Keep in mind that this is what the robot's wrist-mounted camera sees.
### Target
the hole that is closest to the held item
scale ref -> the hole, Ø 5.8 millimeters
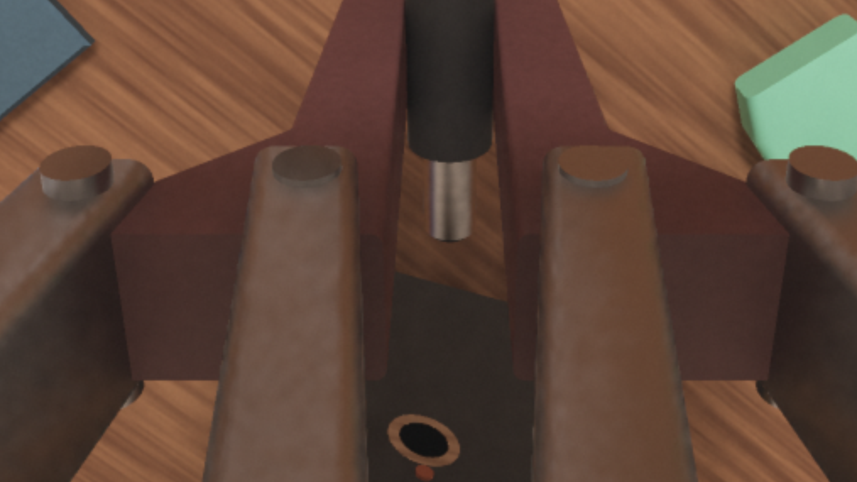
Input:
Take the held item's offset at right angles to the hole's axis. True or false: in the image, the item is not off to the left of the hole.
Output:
False
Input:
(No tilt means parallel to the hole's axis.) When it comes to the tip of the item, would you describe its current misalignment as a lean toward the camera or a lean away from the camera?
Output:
Away
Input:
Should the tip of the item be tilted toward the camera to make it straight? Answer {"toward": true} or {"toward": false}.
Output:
{"toward": true}
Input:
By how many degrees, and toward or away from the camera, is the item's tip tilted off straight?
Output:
11 degrees, away from the camera.
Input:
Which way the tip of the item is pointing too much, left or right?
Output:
It points too much to the right.
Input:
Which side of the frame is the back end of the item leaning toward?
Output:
Left
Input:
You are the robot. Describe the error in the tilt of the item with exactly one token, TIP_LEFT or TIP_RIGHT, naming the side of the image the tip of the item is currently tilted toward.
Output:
TIP_RIGHT
